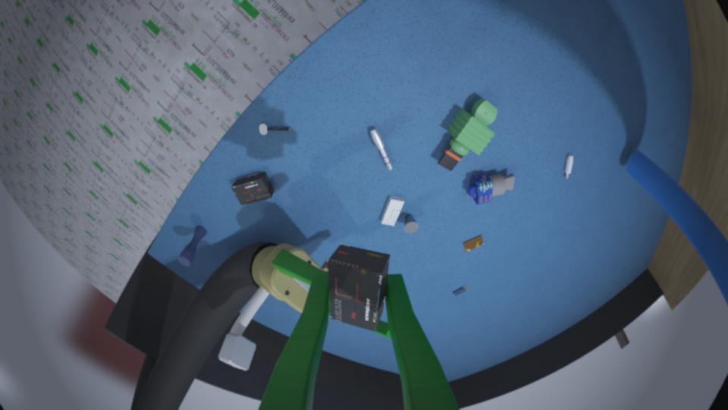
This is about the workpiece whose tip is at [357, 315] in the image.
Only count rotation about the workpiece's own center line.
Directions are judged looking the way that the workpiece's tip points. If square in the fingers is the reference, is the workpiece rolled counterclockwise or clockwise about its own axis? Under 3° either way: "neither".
clockwise

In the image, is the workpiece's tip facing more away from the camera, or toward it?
away

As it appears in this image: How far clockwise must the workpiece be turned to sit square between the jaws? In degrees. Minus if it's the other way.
-19.6

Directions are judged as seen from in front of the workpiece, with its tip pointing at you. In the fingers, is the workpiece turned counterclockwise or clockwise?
counterclockwise
